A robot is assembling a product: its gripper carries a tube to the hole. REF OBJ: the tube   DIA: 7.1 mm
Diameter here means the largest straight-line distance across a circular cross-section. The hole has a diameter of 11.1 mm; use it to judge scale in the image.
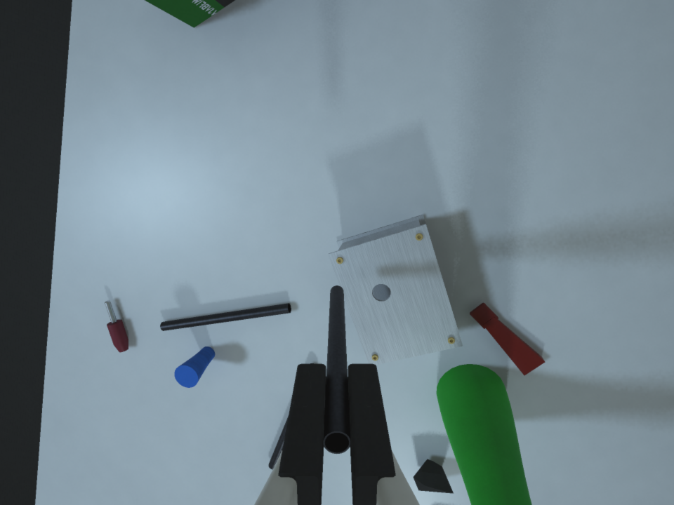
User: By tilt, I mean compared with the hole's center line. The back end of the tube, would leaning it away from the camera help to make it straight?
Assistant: Yes

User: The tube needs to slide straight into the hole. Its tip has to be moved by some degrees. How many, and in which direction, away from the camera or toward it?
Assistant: 3 degrees, toward the camera.

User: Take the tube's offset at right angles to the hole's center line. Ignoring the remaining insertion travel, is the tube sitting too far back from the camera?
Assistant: No.

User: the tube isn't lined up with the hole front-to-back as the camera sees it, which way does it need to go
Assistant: back, away from the camera

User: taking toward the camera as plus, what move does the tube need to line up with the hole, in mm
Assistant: -4.7 mm

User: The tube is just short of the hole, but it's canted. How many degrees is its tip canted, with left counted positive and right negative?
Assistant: +9°

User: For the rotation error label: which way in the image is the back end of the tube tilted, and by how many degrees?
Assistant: Right, 9°

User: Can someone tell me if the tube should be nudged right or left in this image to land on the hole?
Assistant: It should be nudged right.

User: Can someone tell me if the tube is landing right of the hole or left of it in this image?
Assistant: It's landing left of it.

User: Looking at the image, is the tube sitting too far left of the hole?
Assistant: Yes
